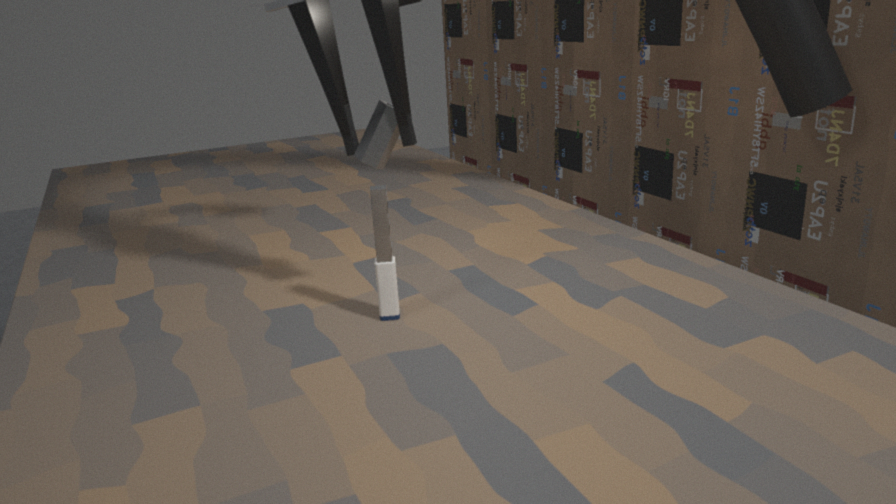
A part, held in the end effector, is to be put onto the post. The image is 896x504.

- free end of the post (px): (378, 187)
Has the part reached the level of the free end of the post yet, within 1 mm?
no
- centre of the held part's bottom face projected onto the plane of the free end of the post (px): (370, 181)
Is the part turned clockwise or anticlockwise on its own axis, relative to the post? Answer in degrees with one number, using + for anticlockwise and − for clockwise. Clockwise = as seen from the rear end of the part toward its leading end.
2
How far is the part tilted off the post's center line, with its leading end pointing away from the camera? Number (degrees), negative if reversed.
0
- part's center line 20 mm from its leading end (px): (378, 140)
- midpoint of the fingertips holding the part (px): (381, 149)
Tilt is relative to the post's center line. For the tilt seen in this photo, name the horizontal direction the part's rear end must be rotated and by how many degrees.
Left, 30°
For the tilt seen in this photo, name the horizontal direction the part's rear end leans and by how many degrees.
Right, 30°
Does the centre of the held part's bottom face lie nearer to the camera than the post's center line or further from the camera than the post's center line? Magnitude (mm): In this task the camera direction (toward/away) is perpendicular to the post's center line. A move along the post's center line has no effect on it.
Hard to tell from this view: somewhere between 14.0 mm further and 28.0 mm further. I'd look again from closer, or from another side.
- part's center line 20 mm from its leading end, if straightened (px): (366, 138)
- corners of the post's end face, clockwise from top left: (370, 186), (386, 184), (386, 188), (369, 190)
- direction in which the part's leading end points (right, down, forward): [-0.45, 0.86, 0.24]
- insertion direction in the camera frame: [0.05, 0.94, 0.34]
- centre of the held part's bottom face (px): (368, 162)
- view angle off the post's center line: 76°
